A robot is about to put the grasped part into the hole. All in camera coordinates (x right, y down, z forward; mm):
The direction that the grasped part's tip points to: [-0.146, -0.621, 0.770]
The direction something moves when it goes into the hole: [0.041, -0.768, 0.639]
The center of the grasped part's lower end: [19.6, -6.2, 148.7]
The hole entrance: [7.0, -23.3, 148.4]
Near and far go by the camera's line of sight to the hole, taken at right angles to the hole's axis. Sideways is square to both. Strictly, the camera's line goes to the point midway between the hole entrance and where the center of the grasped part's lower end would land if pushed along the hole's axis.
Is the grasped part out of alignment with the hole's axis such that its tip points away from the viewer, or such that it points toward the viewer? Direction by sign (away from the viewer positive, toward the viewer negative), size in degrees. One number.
10
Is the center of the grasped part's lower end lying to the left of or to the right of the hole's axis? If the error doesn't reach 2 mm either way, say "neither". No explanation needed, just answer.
Right
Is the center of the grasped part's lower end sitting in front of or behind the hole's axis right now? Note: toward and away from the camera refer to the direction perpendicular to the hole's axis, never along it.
Behind
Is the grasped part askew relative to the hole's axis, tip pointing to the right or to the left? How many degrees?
12° left
